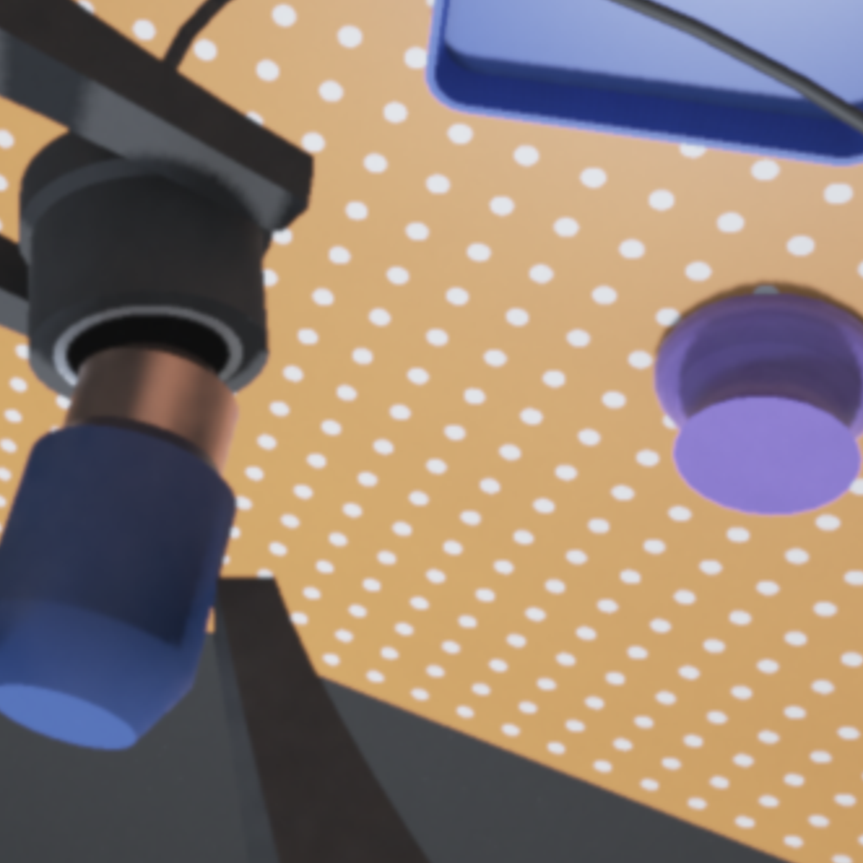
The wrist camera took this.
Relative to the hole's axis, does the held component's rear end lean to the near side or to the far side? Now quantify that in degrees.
near side, 2°

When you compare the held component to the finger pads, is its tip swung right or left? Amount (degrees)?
right, 16°

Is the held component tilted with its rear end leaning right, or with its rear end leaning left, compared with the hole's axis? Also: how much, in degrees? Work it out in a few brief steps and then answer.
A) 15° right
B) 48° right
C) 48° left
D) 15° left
Tip at (164, 375)
30 mm back along its center line: (91, 618)
If it were straight, that would be at (171, 631)
The difference has a component of 79.1 px left
At about 9.84 px/mm, that's 79.1 / 9.84 = 8.0 mm
Its rear end leans asin(8.0 / 30) = 15° that way, so its tip points right
So: D

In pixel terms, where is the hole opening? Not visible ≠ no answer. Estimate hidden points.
(147, 356)

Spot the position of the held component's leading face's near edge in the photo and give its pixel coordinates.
(164, 344)

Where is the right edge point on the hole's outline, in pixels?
(230, 354)

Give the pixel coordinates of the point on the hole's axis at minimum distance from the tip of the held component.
(147, 370)

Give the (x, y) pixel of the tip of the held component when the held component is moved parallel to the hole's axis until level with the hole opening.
(163, 361)

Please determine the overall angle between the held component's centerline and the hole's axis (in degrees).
16°
